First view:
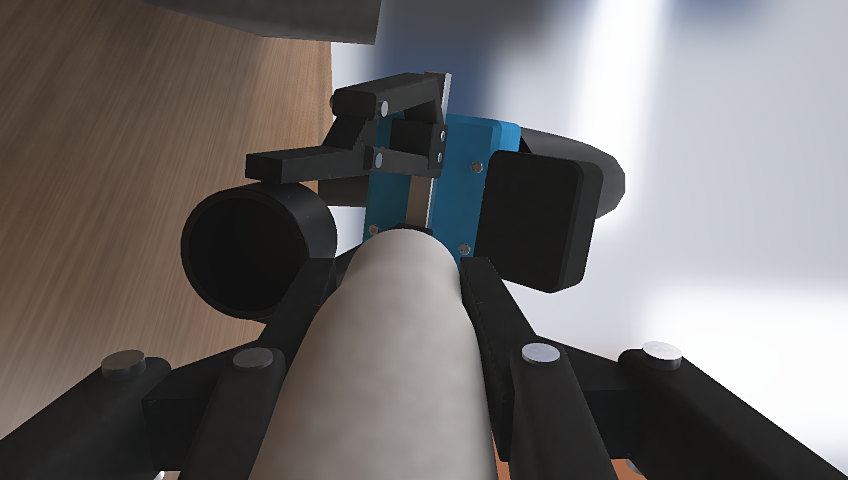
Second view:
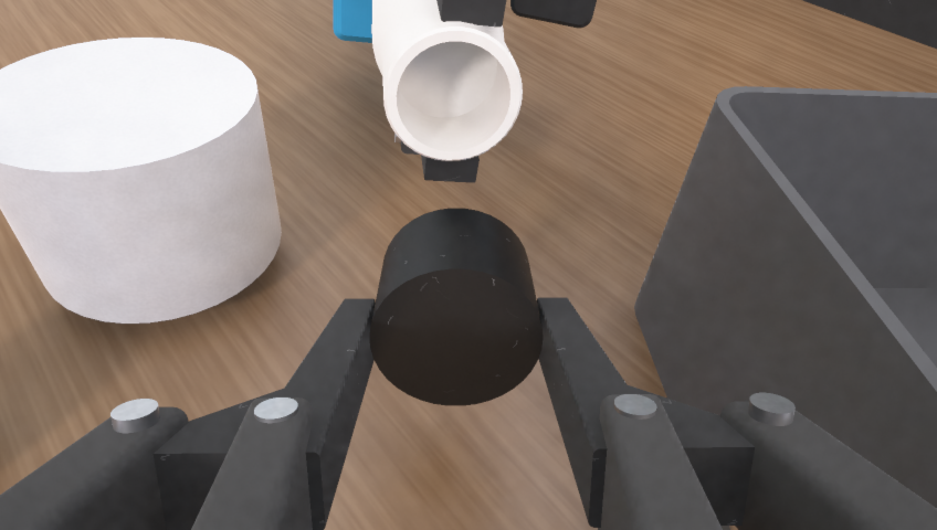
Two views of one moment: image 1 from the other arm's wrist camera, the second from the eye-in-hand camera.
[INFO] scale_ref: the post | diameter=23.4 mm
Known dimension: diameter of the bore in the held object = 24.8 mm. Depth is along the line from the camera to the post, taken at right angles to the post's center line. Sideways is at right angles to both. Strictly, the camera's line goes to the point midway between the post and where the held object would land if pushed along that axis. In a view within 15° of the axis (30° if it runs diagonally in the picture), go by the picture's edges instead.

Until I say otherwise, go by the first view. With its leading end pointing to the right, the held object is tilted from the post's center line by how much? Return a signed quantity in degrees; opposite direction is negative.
-8.1
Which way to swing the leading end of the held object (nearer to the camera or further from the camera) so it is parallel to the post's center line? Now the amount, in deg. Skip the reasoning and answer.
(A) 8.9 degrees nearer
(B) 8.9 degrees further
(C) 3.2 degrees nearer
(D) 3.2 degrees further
D
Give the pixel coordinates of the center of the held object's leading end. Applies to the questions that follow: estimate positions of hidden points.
(243, 255)
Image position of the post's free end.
(403, 281)
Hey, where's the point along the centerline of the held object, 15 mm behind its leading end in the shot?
(271, 241)
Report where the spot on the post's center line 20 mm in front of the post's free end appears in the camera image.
(408, 249)
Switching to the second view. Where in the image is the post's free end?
(454, 99)
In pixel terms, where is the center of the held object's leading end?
(456, 273)
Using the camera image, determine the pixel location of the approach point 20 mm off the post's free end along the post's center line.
(468, 155)
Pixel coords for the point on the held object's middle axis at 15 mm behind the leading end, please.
(456, 318)
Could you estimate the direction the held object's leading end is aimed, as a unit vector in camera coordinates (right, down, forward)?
[-0.02, -0.52, 0.86]
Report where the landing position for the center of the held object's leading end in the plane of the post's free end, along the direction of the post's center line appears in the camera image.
(454, 262)
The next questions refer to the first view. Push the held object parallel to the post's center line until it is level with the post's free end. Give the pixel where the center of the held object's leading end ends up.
(238, 261)
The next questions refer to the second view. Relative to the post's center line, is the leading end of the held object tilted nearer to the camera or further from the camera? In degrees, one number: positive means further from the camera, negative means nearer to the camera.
7.3
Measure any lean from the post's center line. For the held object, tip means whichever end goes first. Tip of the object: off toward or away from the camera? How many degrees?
Away, 7.3°
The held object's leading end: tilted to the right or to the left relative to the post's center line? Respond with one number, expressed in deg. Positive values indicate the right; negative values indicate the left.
4.8
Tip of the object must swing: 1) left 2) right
1
